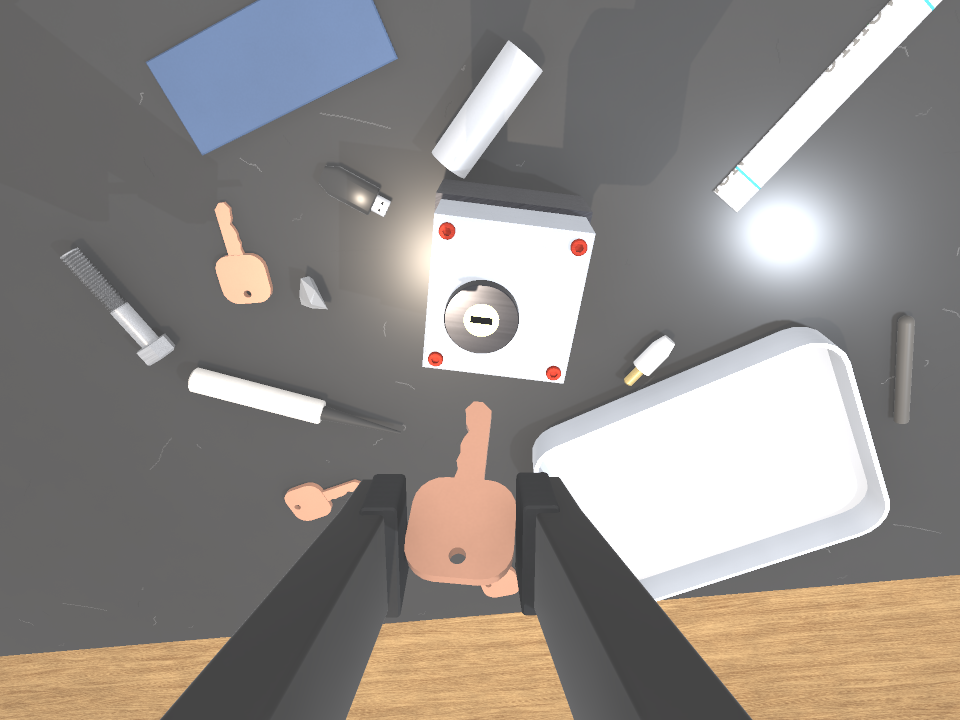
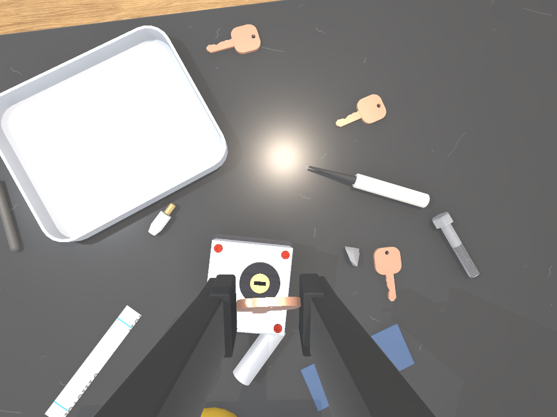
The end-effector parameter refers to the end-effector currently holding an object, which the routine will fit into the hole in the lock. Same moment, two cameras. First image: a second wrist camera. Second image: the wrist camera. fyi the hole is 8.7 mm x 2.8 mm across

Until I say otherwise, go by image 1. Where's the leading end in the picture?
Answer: (478, 404)
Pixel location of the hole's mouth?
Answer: (481, 320)
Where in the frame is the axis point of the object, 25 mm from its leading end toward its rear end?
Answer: (468, 479)
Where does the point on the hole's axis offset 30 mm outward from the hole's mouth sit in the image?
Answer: (478, 354)
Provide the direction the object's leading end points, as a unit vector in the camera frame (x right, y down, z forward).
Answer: [0.10, -0.71, 0.69]
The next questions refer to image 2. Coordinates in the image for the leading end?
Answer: (259, 311)
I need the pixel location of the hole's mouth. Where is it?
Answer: (259, 283)
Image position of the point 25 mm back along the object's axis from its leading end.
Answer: (264, 307)
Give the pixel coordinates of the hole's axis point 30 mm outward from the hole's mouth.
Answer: (260, 292)
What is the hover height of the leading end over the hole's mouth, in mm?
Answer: 66.2
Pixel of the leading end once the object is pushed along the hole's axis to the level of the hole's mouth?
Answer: (258, 286)
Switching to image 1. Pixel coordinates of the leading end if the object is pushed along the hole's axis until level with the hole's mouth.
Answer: (484, 315)
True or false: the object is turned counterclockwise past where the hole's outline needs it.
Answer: True
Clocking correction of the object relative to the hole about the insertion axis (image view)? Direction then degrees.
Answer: CW 6.9 deg
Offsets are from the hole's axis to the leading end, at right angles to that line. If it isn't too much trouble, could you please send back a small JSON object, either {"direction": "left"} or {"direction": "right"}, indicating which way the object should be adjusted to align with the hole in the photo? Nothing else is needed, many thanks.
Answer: {"direction": "left"}
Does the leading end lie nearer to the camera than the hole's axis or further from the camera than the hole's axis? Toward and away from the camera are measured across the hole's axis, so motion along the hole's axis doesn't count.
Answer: nearer
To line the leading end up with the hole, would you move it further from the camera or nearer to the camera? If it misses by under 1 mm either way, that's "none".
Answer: further
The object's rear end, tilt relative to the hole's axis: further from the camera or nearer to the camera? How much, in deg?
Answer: 18.8 degrees further
